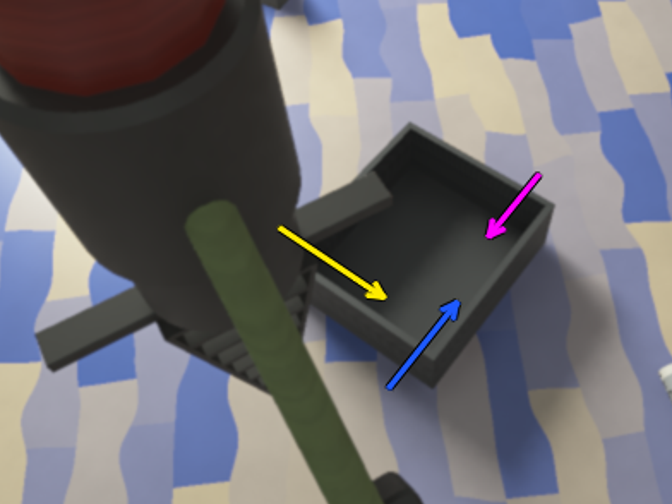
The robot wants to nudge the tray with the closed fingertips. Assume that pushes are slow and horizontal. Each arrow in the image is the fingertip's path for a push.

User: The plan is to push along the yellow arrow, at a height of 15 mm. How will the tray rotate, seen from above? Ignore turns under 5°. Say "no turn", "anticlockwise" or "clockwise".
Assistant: anticlockwise

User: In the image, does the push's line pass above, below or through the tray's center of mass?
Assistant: Below it

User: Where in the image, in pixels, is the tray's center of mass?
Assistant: (420, 253)

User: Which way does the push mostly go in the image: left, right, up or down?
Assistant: right

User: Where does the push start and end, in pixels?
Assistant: From (280, 228) to (383, 296)
